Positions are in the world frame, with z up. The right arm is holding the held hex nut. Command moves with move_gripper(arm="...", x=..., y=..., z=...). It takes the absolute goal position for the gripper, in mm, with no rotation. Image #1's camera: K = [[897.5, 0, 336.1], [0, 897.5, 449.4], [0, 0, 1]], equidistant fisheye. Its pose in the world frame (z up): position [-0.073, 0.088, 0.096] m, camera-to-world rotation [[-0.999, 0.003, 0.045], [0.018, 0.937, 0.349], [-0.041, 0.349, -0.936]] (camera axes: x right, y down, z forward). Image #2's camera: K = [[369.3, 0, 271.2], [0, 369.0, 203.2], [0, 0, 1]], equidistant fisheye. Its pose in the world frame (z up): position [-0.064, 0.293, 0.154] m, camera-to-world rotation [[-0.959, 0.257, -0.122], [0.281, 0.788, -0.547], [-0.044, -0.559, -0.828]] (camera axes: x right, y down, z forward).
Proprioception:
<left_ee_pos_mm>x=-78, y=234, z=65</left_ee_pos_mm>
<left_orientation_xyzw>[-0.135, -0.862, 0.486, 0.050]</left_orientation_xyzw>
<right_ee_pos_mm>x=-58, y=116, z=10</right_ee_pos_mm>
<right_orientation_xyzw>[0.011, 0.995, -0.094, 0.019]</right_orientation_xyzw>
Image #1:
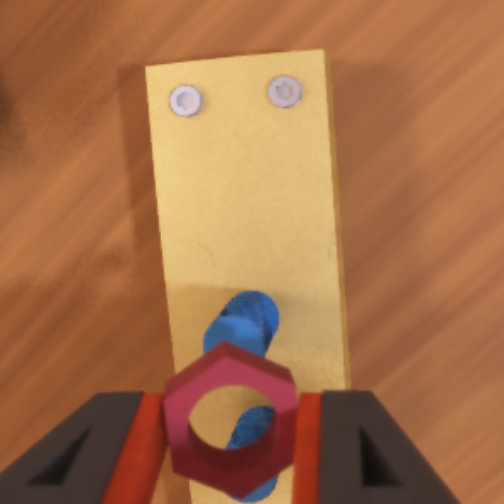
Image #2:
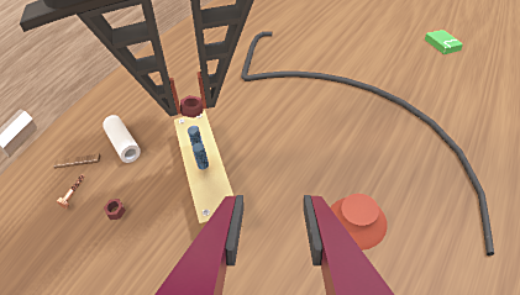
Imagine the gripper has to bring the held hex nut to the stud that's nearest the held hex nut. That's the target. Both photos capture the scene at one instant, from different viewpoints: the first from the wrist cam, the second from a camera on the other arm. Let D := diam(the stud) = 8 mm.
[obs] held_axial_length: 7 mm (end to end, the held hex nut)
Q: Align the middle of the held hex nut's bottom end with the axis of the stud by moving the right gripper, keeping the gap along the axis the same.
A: move_gripper(arm="right", x=-56, y=114, z=10)
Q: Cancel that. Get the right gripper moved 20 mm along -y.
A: move_gripper(arm="right", x=-58, y=96, z=10)
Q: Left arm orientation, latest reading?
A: [-0.135, -0.862, 0.486, 0.050]
